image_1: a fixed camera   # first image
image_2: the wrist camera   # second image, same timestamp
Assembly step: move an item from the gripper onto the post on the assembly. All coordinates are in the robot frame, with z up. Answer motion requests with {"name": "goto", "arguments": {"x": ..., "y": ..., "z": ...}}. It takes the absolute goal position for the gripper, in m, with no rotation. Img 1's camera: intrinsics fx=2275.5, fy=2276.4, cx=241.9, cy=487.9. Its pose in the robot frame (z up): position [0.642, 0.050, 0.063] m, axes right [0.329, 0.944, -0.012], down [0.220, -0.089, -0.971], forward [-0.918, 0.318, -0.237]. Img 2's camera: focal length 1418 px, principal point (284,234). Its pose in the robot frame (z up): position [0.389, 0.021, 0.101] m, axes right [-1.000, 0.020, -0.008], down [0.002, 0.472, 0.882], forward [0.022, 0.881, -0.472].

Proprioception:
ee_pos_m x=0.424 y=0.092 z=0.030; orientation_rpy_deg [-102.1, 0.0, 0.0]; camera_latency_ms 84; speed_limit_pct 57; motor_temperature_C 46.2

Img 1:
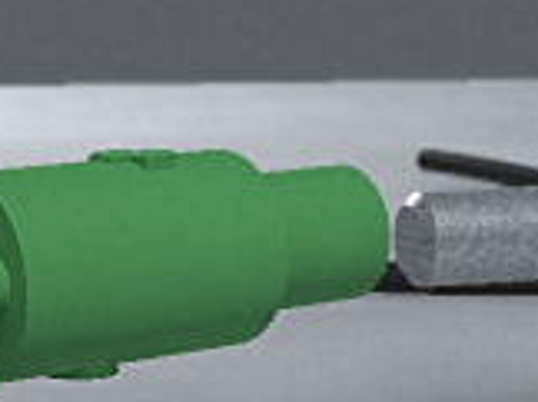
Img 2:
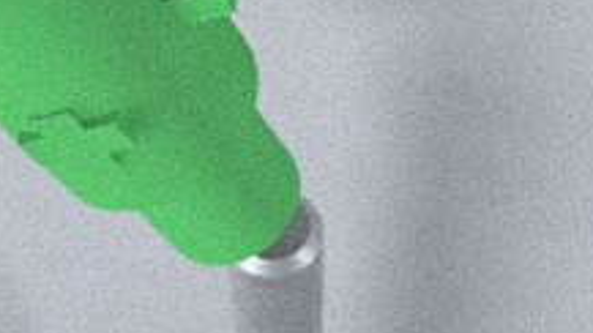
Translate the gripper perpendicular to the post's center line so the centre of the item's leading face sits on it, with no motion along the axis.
{"name": "goto", "arguments": {"x": 0.420, "y": 0.092, "z": 0.028}}
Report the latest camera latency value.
84 ms
